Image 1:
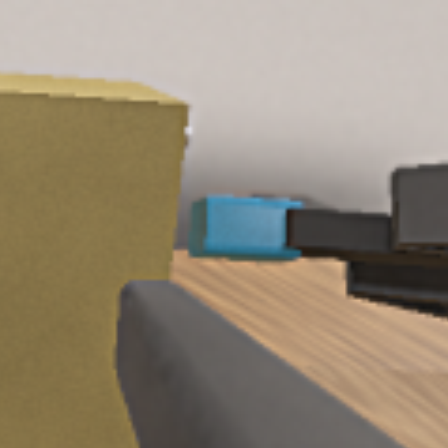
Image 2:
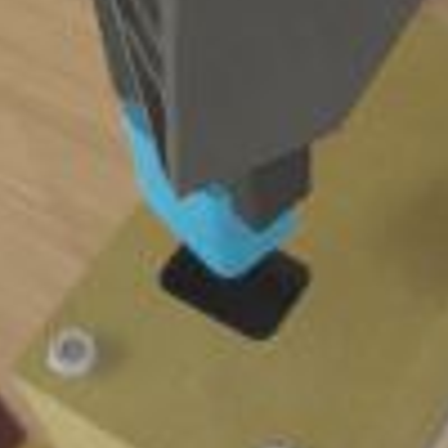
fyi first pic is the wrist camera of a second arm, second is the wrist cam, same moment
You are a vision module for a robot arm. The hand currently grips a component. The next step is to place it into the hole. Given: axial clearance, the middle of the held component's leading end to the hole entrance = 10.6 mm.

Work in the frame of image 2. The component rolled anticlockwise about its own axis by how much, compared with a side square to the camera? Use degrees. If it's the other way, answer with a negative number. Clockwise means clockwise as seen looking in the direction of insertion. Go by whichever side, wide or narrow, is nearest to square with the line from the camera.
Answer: 34
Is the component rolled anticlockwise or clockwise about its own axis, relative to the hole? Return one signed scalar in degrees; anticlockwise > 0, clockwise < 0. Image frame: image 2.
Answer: -16
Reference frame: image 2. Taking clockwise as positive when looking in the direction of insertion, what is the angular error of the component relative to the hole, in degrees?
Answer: 16°
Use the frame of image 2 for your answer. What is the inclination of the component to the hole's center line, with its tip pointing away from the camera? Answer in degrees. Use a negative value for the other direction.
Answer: 2
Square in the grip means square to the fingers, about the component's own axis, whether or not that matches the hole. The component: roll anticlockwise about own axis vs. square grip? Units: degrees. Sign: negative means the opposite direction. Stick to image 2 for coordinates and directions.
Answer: 16
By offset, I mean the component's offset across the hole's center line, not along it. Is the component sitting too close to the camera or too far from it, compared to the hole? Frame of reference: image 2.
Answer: Too far
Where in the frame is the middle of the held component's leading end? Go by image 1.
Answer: [197, 227]
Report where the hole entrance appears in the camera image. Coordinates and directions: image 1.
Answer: [144, 215]
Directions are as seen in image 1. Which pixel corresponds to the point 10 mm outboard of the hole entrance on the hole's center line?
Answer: [198, 218]
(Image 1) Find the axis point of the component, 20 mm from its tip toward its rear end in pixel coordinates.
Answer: [305, 234]
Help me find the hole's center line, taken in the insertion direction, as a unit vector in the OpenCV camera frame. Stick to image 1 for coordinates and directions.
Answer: [-0.99, -0.05, -0.15]
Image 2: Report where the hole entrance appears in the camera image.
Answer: [234, 277]
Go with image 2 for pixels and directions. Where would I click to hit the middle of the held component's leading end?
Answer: [219, 209]
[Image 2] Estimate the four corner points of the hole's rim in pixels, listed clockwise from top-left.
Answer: [205, 211], [318, 270], [265, 347], [150, 283]
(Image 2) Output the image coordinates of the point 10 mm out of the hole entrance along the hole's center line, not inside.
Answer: [224, 233]
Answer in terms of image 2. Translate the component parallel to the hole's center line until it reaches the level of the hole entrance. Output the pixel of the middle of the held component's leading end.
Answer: [230, 257]
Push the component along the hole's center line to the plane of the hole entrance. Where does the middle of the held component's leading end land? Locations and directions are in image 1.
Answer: [140, 223]
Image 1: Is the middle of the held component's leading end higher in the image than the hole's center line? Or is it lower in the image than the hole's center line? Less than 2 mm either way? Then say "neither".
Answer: neither
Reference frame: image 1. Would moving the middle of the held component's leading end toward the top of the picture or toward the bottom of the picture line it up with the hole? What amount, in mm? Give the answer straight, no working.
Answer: 1.6 mm up
